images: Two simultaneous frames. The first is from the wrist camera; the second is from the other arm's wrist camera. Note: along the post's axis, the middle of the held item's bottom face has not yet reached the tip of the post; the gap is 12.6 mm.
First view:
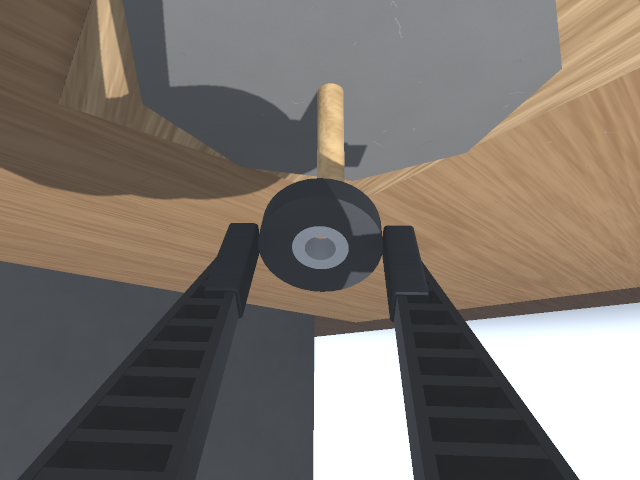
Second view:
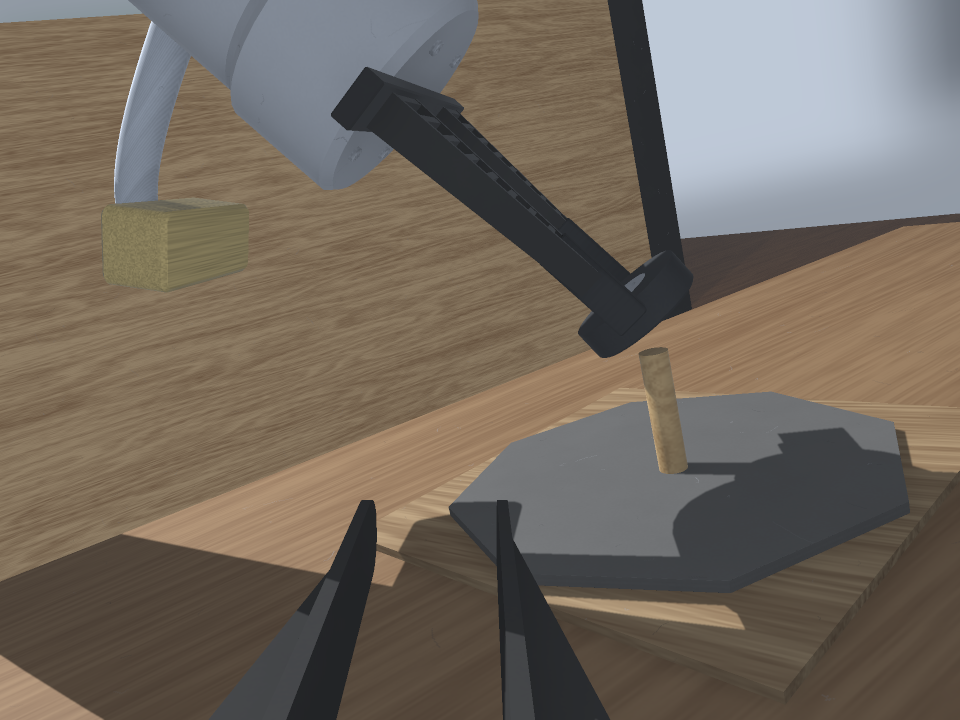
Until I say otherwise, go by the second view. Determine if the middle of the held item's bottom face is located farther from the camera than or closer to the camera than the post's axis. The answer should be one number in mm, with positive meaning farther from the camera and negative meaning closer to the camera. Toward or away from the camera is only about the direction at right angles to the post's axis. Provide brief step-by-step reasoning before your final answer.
The second view: leading end at (646, 317), post at (653, 351)
The first view: leading end at (321, 227), post at (330, 193)
Let g be the gap along the axis, d the offset away from the second view's camera, and s the offset to the right in the second view
s ≈ -0.3 mm
In the second view it looks 11.4 mm out along the axis: 0.97 g + 0.25 d = 11.4
In the first view it looks -3.1 mm across the axis (right is positive): 1.0 d - 0.03 s = -3.1
Solving: g = 12.6 mm, d = -3.1 mm
=> -3.1

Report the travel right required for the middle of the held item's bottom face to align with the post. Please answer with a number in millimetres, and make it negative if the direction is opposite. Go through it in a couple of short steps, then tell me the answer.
Leading end at (646, 317), post at (653, 351)
Gap along the axis ≈ 12.6 mm
Pushed straight on, it lands at (652, 353)
Its miss has a component of 0.9 px left
Scale that way ≈ 3.09 px/mm
Offset = 0.9 / 3.09 = 0.3 mm
=> 0.3

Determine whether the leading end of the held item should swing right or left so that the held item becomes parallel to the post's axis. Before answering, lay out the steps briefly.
Leading end at (646, 317)
10 mm back along its center line: (625, 294)
If it were straight, that would be at (640, 287)
The difference has a component of 16.4 px left
At about 3.16 px/mm, that's 16.4 / 3.16 = 5.2 mm
Its rear end leans asin(5.2 / 10) = 31° that way, so its leading end points right
=> left
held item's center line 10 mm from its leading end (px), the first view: (320, 246)
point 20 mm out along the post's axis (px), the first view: (331, 248)
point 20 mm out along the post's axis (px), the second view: (642, 293)
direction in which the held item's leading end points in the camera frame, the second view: [0.69, 0.71, 0.11]
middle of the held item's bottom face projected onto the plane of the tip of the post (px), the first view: (321, 193)

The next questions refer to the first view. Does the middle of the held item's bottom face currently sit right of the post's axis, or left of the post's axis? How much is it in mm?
3.1 mm left

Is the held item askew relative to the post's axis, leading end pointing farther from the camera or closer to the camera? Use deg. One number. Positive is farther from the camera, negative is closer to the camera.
31
